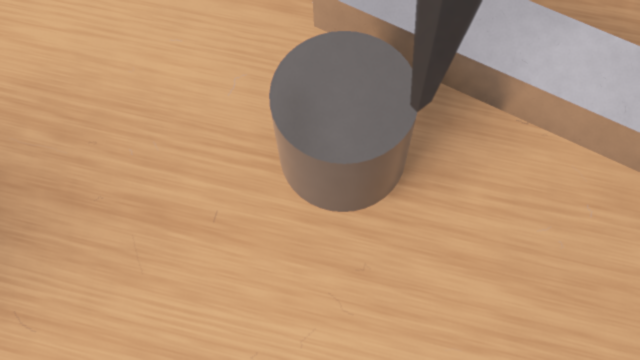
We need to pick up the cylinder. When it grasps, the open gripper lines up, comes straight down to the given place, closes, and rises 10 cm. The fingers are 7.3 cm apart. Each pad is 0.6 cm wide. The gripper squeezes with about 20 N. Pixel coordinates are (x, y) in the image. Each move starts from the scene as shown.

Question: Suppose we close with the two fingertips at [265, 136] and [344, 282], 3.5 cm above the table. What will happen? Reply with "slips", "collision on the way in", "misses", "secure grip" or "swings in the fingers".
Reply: collision on the way in

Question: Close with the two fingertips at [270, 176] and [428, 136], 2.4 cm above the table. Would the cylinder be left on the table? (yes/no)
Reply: no

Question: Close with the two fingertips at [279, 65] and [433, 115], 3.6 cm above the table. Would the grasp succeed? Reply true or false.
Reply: true

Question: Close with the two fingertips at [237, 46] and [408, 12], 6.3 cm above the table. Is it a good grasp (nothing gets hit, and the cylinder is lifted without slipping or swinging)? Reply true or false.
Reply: false

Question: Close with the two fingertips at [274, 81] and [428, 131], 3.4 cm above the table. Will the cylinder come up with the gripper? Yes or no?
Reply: Yes

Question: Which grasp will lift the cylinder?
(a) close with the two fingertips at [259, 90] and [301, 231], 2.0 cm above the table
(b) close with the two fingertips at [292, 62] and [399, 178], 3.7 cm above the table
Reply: (b)

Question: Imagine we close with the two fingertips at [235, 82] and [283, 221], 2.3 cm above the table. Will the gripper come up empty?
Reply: Yes.

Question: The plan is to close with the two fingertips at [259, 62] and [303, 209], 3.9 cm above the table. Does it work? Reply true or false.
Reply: false

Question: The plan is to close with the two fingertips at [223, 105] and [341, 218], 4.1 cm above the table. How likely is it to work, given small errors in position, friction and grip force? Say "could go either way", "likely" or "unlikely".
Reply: unlikely

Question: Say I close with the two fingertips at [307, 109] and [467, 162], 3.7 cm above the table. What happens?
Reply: A finger hits the cylinder on the way in.

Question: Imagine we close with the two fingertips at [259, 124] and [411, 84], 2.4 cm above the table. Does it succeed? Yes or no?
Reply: Yes

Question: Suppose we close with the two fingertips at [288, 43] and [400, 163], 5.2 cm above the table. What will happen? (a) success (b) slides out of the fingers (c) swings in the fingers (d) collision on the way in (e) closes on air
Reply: a
